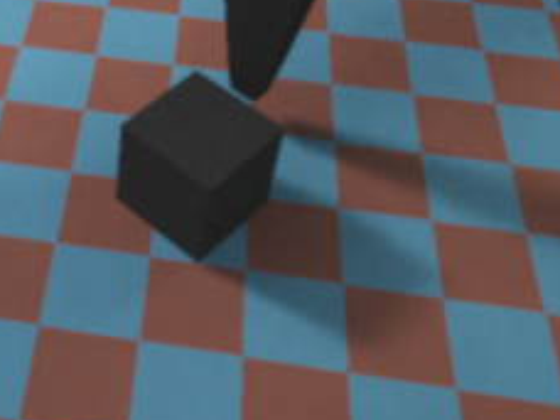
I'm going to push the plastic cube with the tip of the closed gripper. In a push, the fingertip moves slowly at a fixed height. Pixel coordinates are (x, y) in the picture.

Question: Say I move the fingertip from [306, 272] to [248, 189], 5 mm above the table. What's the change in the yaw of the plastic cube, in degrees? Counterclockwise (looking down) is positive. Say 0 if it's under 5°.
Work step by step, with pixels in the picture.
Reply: In the picture, it goes mostly up.
The center of mass is at [196, 164]. Projected to the push's height, it's at [192, 191].
The push's line passes right of the center of mass.
Pushing up, right of the center of mass, turns it counterclockwise.
Answer: 28
